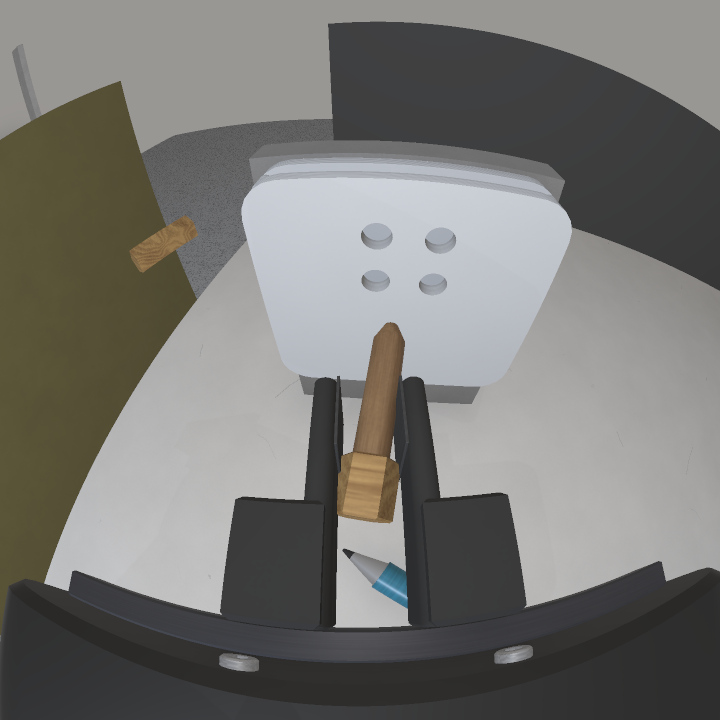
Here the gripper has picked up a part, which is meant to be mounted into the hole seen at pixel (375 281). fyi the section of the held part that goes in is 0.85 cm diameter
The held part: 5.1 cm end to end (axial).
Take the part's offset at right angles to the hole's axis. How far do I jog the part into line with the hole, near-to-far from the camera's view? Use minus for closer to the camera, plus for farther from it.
+6.6 mm

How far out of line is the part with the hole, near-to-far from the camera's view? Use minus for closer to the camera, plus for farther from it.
-6.6 mm

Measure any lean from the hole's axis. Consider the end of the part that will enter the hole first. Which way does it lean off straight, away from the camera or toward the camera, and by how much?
Toward the camera, 6°

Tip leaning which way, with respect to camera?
Toward the camera.

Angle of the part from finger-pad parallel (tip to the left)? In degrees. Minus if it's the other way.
-10

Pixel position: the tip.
(391, 326)

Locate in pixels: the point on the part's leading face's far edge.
(391, 330)

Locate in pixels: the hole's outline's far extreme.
(375, 291)

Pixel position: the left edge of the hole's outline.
(361, 280)

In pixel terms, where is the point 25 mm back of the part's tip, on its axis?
(378, 410)

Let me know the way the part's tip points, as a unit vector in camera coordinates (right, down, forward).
[0.17, -0.85, 0.50]

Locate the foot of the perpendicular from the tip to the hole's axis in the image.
(371, 341)

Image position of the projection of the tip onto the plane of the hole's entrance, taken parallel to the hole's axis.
(392, 266)
